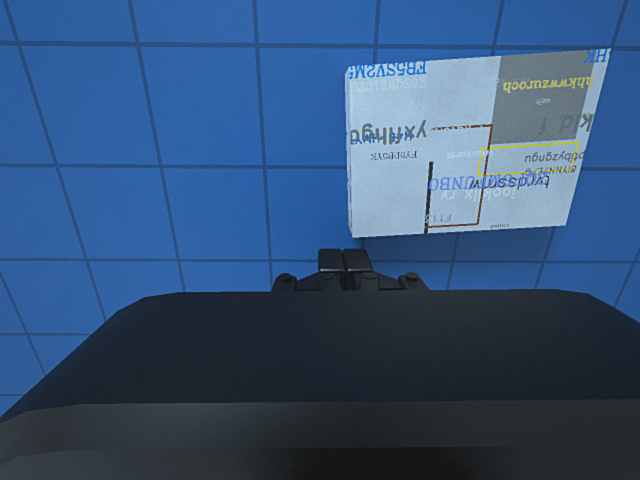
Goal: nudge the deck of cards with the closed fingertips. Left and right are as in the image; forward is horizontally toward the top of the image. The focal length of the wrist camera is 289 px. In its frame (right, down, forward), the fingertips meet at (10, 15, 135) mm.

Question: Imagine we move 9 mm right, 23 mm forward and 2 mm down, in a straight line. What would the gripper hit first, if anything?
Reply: The deck of cards

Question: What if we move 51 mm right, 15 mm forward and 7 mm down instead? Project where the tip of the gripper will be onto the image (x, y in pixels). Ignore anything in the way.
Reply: (450, 236)
